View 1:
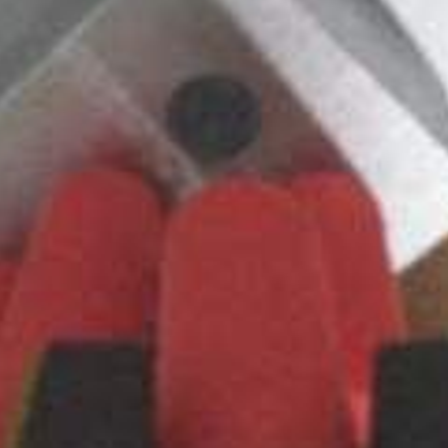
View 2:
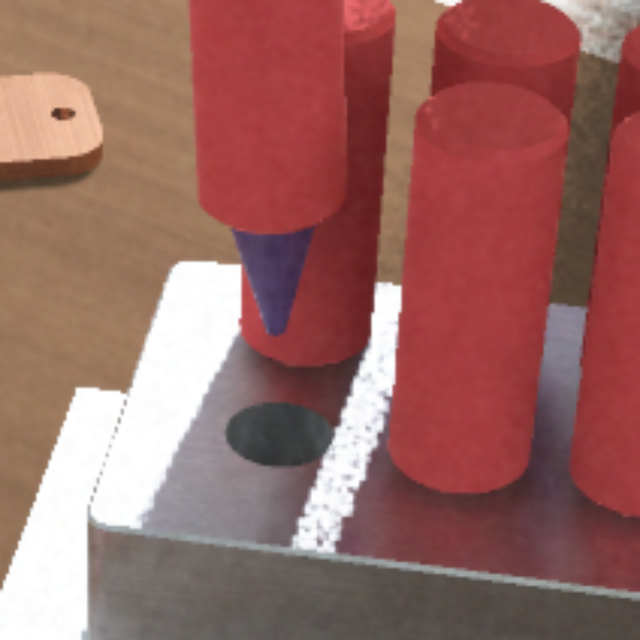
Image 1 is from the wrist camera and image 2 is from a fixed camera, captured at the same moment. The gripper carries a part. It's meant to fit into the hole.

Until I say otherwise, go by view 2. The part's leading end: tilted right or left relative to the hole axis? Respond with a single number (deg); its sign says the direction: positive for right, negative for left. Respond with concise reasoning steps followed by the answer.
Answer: Leading end at [275, 330]
30 mm back along its center line: [268, 89]
If it were straight, that would be at [287, 92]
The difference has a component of 19.2 px left
At about 9.73 px/mm, that's 19.2 / 9.73 = 2.0 mm
Its tail end leans asin(2.0 / 30) = 4° that way, so its leading end points right
Answer: 4
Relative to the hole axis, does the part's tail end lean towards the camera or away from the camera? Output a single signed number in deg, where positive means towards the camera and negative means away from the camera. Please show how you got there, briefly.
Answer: If it were straight, the part would be seen about 55° from end-on
It's seen about 56° from end-on
Its tail end leans 56 - 55 = 1° away from the camera, so its leading end points towards the camera
Answer: -1
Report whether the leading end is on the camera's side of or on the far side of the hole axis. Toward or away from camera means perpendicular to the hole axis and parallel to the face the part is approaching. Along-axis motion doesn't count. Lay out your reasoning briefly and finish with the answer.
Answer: View 2: leading end at [275, 330], hole at [279, 434]
View 1: leading end at [234, 172], hole at [213, 118]
Let g be the gap along the axis, d the offset away from view 2's camera, and s the offset to the right in view 2
s ≈ -1.0 mm
In view 2 it looks 11.3 mm out along the axis: 0.8 g + 0.6 d = 11.3
In view 1 it looks 2.9 mm across the axis (right is positive): 0.83 d - 0.55 s = 2.9
Solving: g = 12.0 mm, d = 2.8 mm
Answer: far side
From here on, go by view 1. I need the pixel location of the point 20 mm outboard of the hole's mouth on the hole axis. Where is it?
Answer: [206, 198]
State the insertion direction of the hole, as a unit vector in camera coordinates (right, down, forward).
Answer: [0.00, -0.42, 0.91]
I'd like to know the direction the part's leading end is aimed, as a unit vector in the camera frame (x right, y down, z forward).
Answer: [-0.06, -0.38, 0.92]
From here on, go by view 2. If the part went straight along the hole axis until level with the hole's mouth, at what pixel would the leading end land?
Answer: [271, 418]
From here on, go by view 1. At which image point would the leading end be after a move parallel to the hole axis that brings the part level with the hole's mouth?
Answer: [236, 126]
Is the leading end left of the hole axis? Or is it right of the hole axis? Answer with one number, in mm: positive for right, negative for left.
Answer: 2.9
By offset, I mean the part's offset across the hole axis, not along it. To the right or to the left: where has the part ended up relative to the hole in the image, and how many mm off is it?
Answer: To the right, 2.9 mm
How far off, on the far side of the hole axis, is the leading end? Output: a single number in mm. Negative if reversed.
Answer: 0.9
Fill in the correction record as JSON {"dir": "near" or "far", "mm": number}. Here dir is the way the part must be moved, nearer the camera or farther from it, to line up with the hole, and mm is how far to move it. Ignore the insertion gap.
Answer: {"dir": "near", "mm": 0.9}
